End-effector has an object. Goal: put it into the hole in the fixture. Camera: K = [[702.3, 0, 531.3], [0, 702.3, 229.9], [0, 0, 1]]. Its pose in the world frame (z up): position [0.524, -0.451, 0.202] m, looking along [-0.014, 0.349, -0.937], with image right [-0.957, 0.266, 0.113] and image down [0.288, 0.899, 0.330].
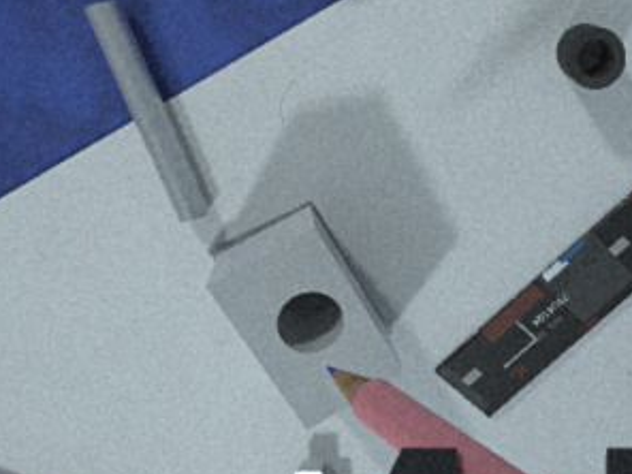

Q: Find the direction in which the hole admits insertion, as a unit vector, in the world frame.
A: [0.24, 0.04, -0.97]
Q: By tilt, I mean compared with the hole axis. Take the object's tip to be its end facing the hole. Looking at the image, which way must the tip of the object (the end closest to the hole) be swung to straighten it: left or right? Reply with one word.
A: right
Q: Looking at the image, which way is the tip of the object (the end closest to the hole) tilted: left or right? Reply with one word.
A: left
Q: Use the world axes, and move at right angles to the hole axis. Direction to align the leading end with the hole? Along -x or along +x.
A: +x
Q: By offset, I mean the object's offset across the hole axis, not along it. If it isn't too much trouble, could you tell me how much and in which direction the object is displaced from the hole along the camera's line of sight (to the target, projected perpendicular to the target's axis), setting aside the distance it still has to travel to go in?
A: 5 mm away from the camera
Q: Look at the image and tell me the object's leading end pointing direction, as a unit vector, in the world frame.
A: [0.56, -0.07, -0.82]
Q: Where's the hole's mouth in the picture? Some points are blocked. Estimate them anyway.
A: [310, 322]
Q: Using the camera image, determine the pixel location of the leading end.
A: [328, 368]
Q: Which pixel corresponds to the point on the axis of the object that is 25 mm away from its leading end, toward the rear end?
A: [379, 405]
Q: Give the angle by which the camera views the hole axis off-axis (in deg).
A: 20
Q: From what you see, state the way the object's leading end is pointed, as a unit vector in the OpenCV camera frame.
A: [-0.65, -0.17, 0.74]
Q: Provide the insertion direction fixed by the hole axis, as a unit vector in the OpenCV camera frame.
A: [-0.33, -0.22, 0.92]
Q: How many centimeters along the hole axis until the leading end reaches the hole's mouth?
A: 2.0 cm
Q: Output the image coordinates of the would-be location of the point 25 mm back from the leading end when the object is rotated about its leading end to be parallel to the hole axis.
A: [336, 415]
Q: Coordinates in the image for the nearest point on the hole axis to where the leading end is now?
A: [314, 351]
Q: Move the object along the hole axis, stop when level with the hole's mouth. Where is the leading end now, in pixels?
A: [323, 337]
